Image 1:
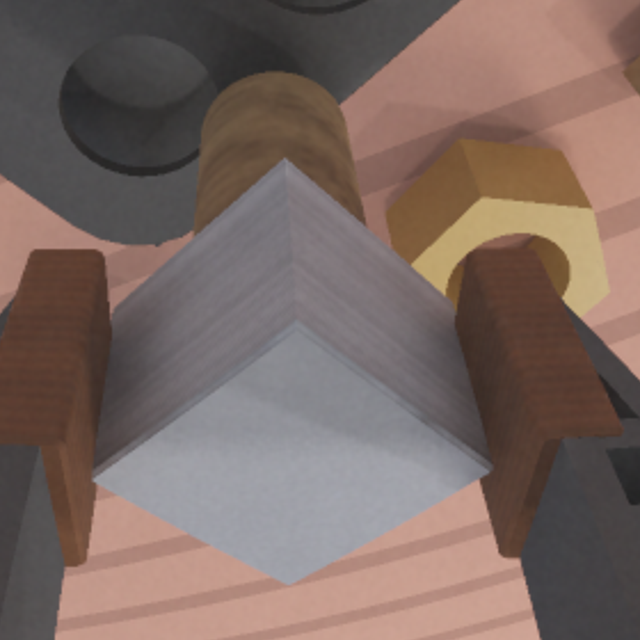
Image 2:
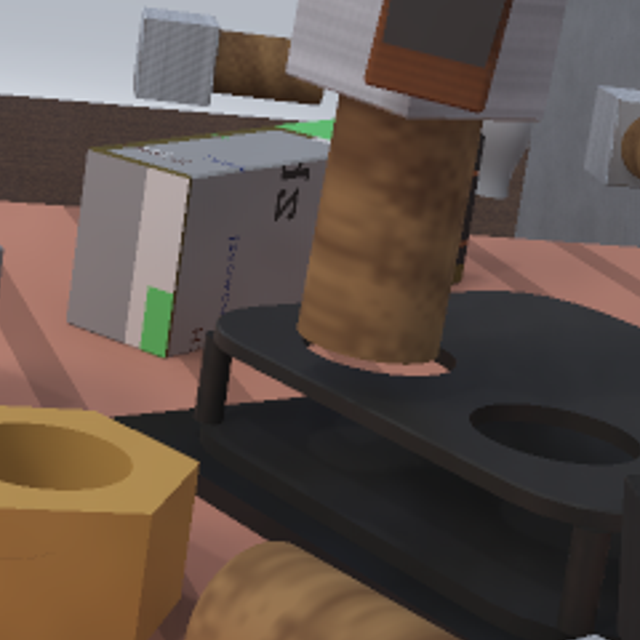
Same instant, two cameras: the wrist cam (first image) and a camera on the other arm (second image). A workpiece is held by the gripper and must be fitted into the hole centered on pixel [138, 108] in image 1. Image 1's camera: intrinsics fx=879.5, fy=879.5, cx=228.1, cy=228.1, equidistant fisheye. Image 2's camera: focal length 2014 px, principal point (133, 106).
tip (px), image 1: (274, 137)
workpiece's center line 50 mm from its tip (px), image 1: (287, 376)
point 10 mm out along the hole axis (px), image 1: (131, 142)
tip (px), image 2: (367, 340)
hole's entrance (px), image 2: (379, 350)
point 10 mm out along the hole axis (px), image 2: (388, 291)
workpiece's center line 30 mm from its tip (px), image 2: (402, 151)
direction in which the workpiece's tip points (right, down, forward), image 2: [-0.16, 0.97, 0.18]
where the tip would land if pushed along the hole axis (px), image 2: (360, 384)
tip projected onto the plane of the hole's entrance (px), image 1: (273, 114)
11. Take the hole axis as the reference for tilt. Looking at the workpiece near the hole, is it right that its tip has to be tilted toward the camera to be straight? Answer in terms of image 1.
Yes
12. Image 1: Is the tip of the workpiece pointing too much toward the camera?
No
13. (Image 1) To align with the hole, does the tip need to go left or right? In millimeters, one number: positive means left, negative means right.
21
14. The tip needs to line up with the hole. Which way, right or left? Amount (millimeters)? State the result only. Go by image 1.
left, 21 mm
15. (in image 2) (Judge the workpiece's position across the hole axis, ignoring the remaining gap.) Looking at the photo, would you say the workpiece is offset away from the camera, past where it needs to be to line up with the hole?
No
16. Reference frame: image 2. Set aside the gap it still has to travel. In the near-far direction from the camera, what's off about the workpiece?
It's too near the camera.
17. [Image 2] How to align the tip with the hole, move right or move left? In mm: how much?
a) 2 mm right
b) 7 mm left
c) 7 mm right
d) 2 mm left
a
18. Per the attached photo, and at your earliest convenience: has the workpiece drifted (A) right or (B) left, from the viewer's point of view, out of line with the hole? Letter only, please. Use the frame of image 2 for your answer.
B
